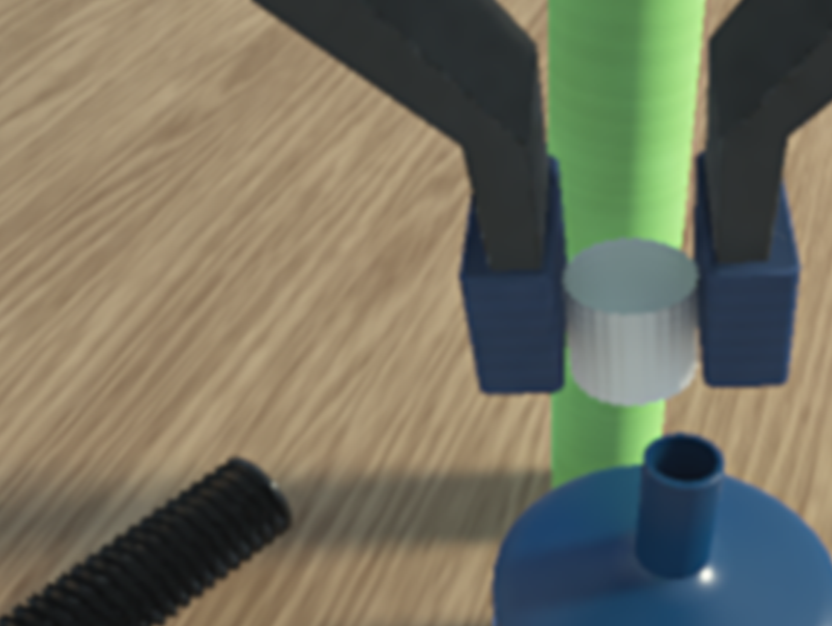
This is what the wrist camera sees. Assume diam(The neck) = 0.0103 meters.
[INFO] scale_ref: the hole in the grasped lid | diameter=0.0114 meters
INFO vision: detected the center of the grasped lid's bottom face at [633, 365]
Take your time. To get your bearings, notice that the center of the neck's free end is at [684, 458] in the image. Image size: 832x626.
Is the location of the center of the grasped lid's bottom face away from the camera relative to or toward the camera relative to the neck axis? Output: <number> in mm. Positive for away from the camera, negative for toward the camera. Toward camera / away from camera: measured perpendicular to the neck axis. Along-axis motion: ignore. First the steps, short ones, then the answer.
Leading end at [633, 365], neck at [684, 458]
Gap along the axis ≈ 7.0 mm
Pushed straight on, it lands at [630, 411]
Its miss has a component of 41.5 px away from the camera
Scale that way ≈ 5.22 px/mm
Offset = 41.5 / 5.22 = 8.0 mm
Final answer: 8.0
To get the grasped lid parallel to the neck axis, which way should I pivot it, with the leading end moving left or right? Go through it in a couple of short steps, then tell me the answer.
Leading end at [633, 365]
10 mm back along its center line: [631, 292]
If it were straight, that would be at [638, 291]
The difference has a component of 7.5 px left
At about 8.75 px/mm, that's 7.5 / 8.75 = 0.9 mm
Its upper end leans asin(0.9 / 10) = 5° that way, so its leading end points right
Final answer: Left
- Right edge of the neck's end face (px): [725, 462]
